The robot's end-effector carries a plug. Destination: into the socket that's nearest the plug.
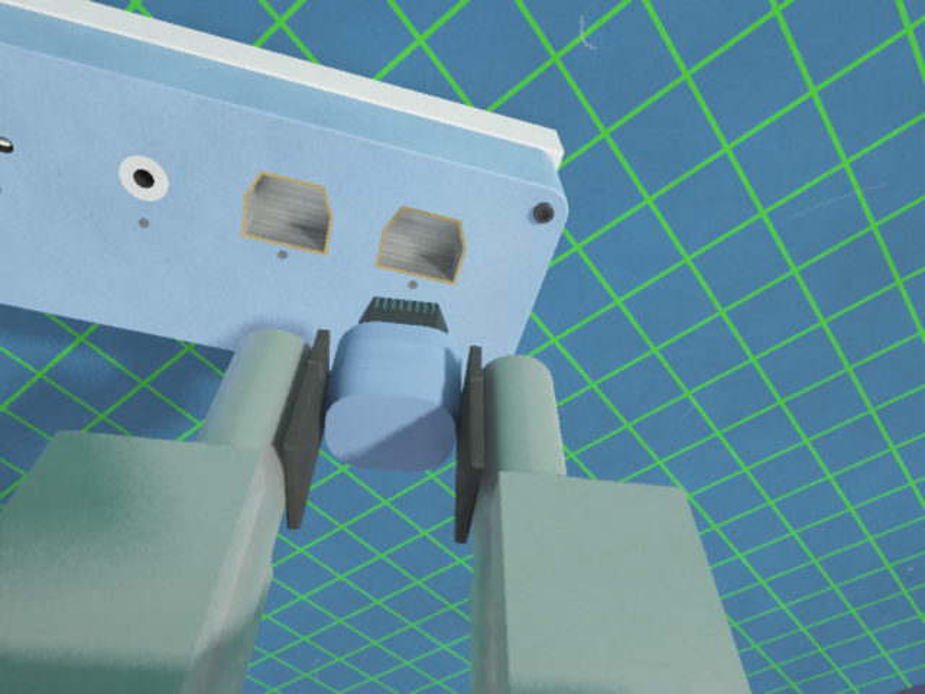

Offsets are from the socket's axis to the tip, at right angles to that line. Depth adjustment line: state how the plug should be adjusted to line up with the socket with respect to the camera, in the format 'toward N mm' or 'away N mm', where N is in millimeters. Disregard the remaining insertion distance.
toward 3.3 mm

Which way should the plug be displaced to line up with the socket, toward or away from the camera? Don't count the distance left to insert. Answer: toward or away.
toward

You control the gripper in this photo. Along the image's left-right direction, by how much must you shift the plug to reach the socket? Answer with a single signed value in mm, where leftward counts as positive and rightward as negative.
-2.1 mm

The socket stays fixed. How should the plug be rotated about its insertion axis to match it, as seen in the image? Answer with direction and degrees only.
clockwise 8 degrees

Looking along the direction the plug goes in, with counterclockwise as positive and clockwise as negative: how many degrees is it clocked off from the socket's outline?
8°

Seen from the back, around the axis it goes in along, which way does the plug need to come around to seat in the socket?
Clockwise
